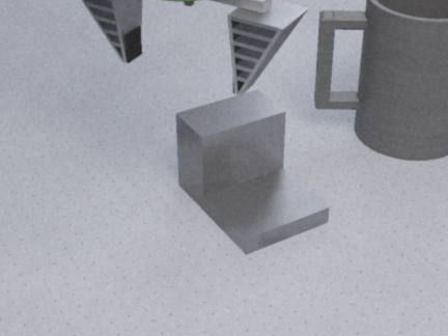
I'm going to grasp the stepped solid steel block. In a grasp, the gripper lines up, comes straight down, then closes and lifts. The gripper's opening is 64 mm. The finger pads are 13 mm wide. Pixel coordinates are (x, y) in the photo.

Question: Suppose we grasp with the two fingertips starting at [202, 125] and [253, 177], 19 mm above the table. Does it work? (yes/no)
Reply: yes
